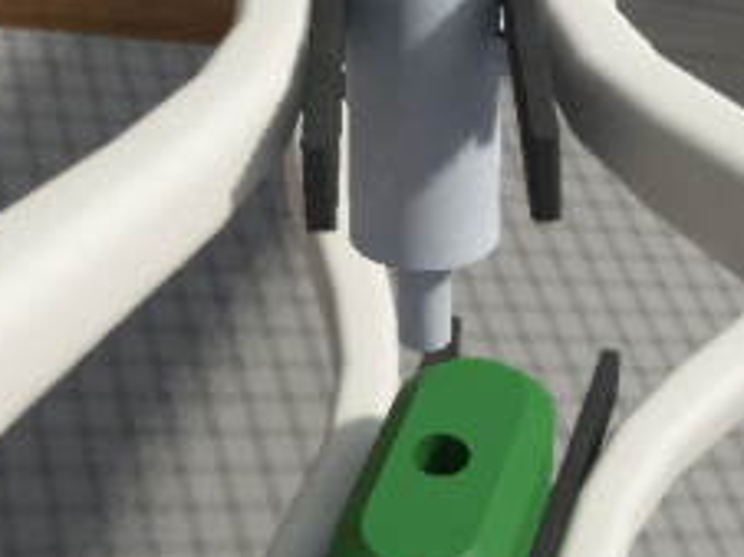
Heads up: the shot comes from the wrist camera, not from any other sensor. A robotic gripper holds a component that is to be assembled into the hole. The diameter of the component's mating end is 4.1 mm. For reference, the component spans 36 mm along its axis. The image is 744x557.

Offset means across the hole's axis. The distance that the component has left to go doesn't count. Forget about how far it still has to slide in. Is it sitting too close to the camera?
Yes
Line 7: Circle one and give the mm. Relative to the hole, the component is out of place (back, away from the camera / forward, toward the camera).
Forward, toward the camera, 1.8 mm
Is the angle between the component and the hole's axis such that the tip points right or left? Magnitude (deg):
Right, 1°
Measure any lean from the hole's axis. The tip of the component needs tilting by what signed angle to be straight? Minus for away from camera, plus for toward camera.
-11°
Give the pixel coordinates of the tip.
(424, 338)
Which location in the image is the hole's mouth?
(440, 455)
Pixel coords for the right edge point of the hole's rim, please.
(470, 455)
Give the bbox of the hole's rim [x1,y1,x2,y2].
[411, 433, 470, 476]
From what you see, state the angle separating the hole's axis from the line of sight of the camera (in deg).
45°
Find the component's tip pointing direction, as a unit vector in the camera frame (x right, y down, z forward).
[0.00, 0.94, 0.33]
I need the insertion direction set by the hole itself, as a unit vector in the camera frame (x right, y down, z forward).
[-0.01, 0.87, 0.50]
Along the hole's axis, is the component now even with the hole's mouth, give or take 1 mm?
No
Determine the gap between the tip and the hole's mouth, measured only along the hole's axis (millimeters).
13.6 mm
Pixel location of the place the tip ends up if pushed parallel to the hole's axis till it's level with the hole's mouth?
(422, 472)
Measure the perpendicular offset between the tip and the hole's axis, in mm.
2.3 mm
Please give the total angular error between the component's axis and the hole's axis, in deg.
11°
